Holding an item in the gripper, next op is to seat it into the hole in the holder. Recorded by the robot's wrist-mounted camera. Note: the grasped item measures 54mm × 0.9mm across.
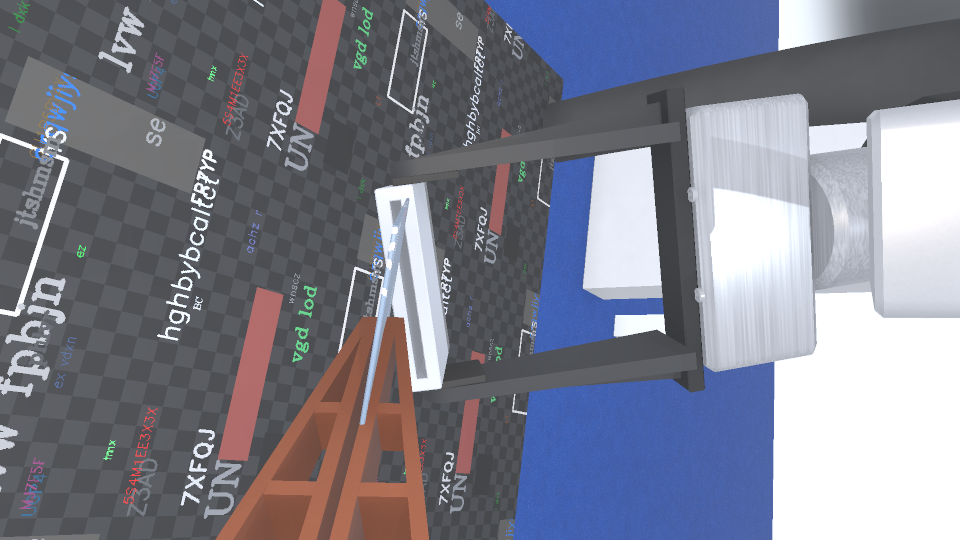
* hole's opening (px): (408, 292)
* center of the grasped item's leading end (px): (393, 285)
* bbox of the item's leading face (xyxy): [378, 202, 409, 365]
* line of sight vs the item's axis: 11°
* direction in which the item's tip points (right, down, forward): [-0.09, -0.17, 0.98]
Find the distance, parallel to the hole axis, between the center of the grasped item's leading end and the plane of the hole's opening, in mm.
Hard to tell when looking along the axis: roughly 0 to 5 mm. A look from the side would help.
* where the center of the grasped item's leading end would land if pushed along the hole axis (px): (393, 284)
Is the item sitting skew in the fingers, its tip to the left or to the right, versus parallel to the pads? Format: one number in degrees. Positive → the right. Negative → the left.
-6
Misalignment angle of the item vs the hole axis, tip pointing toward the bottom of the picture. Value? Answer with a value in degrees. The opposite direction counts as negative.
0
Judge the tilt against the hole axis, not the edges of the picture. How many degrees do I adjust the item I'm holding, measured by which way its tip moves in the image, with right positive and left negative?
6°
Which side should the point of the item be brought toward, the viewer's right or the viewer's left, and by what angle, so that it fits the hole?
The viewer's right, 6°
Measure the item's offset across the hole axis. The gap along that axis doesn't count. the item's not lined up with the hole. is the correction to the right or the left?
to the right
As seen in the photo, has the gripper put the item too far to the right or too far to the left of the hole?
It has put it too far to the left.
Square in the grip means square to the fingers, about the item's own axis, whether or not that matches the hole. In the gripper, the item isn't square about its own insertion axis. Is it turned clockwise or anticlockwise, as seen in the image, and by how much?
clockwise, 10°
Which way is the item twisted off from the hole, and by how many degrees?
Clockwise, 18°
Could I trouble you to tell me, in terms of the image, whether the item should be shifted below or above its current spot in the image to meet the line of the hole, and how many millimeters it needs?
Below, 2.2 mm
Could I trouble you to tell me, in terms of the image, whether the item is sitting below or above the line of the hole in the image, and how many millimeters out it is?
Above, 2.2 mm
